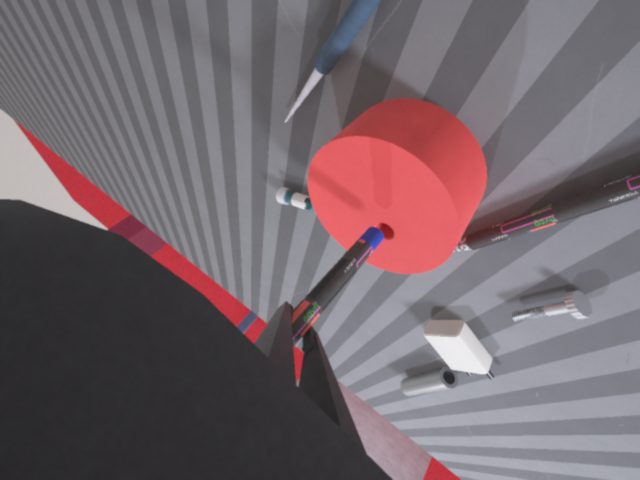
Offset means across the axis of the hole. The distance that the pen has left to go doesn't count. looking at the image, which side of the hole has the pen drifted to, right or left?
left
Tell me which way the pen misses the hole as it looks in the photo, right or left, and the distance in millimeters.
Left, 2.7 millimeters
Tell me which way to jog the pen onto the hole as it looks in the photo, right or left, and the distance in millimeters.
Right, 2.7 millimeters
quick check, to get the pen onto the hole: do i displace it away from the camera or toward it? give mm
away from the camera, 5.3 mm
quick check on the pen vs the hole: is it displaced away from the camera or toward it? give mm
toward the camera, 5.3 mm
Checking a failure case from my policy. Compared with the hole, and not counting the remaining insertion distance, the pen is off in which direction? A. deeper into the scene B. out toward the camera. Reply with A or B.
B
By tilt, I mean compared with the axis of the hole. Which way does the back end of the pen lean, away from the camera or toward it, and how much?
Toward the camera, 3 degrees.
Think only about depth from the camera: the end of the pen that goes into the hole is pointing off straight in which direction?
Away from the camera
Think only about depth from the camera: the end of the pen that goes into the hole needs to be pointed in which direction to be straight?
Toward the camera
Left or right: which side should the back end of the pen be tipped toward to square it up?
Right
